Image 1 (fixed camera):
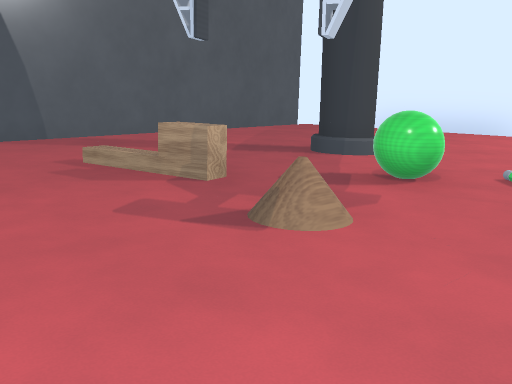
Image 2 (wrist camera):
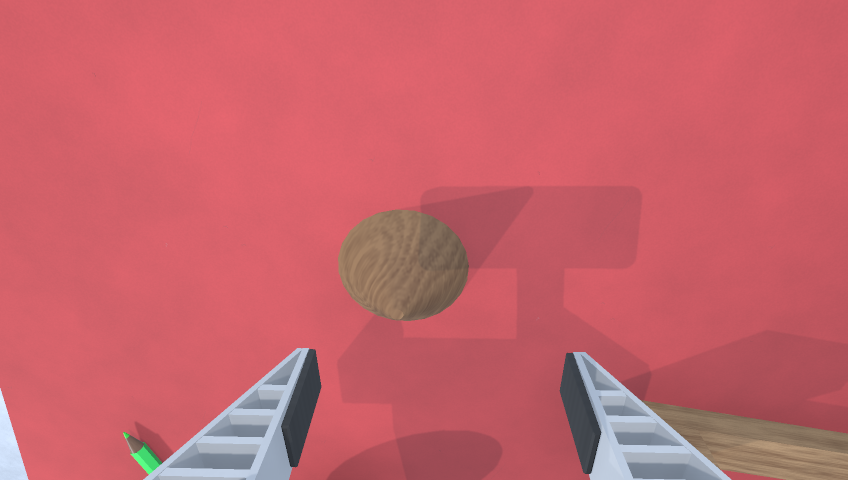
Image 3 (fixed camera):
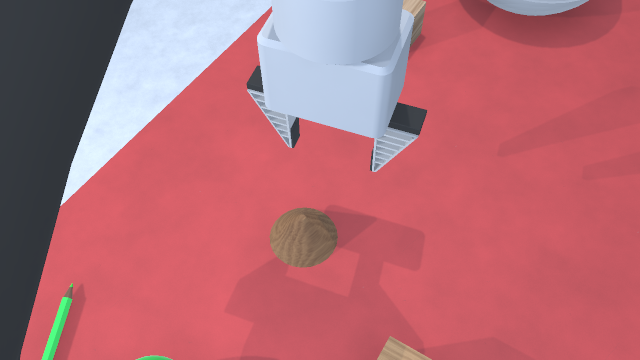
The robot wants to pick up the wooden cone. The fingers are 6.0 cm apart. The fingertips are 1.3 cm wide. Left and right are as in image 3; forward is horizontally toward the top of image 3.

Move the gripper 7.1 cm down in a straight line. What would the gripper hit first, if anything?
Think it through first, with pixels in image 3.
Path of the gripper's tip: [334, 153] to [333, 203]
Height above the table: 9.2 cm to 2.0 cm
Nothing is in the way.
Answer: Nothing
